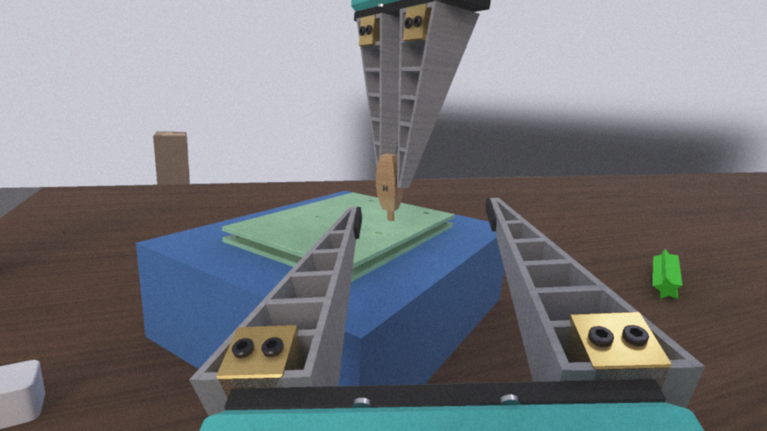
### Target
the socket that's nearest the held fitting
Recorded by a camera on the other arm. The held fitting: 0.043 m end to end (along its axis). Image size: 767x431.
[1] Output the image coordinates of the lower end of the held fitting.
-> (390, 220)
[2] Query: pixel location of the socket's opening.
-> (379, 232)
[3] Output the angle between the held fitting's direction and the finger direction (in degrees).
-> 10°
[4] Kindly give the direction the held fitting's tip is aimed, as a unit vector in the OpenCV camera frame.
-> [0.04, 0.94, 0.34]
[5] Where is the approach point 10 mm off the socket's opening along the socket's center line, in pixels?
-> (380, 218)
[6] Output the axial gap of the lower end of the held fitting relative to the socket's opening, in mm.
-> 12.1 mm
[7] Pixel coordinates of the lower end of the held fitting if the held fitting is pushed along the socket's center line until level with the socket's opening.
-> (389, 237)
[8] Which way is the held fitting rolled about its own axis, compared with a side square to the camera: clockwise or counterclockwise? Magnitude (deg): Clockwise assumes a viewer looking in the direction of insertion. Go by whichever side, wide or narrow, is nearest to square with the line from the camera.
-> Hard to tell from this view: probably between 43° clockwise and 17° counterclockwise. A closer look or another angle would help.
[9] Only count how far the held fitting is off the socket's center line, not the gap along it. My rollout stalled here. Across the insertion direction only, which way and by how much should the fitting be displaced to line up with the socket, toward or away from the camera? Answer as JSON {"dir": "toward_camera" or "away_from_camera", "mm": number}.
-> {"dir": "away_from_camera", "mm": 8.9}
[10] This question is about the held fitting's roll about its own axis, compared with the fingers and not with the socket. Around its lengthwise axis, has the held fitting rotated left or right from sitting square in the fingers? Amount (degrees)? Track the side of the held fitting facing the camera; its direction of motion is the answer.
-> Can't tell exactly from this view: somewhere between 11° left and 49° right. A closer look or another angle would help.
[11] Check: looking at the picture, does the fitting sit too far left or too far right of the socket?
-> Too far right
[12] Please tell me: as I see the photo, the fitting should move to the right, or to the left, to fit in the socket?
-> To the left
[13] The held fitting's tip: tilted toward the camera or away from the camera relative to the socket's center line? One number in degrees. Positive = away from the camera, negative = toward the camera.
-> +4
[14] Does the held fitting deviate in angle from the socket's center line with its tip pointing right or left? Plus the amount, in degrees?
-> Right, 6°
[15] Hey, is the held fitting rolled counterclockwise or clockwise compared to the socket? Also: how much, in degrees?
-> Can't tell exactly from this view: probably between 20° clockwise and 41° counterclockwise. A closer look or another angle would help.
